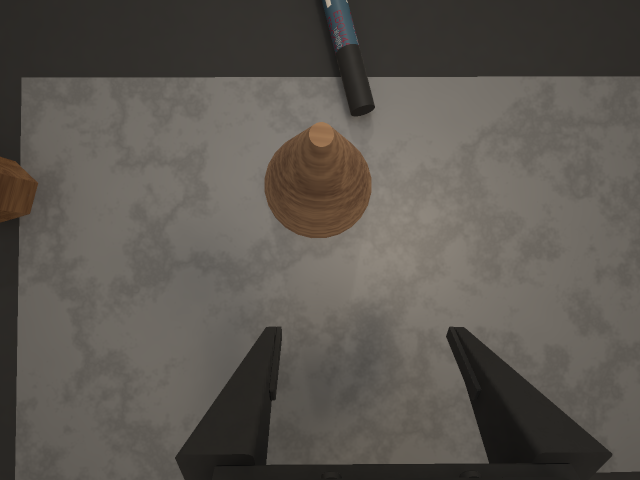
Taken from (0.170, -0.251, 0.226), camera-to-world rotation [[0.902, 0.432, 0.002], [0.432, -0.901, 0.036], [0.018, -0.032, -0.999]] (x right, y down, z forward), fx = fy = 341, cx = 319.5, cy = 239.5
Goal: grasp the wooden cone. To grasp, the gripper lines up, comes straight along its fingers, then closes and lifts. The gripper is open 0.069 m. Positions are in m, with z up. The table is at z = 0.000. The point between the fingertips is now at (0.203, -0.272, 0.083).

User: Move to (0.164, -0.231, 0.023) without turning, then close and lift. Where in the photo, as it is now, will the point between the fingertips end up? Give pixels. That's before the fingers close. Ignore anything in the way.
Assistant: (319, 216)

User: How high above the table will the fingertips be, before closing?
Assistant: 0.023 m

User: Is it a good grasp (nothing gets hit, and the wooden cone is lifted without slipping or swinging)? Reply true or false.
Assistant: false

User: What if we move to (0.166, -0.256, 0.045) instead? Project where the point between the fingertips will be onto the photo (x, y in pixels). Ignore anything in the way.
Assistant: (303, 257)

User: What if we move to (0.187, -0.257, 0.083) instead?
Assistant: (343, 281)

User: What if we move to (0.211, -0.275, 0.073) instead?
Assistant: (373, 339)

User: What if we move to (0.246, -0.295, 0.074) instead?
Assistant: (427, 415)

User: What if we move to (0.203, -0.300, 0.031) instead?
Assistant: (330, 353)

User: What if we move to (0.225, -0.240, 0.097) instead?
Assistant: (457, 288)

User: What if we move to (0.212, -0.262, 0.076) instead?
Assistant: (390, 316)

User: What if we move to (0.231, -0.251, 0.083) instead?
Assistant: (445, 315)
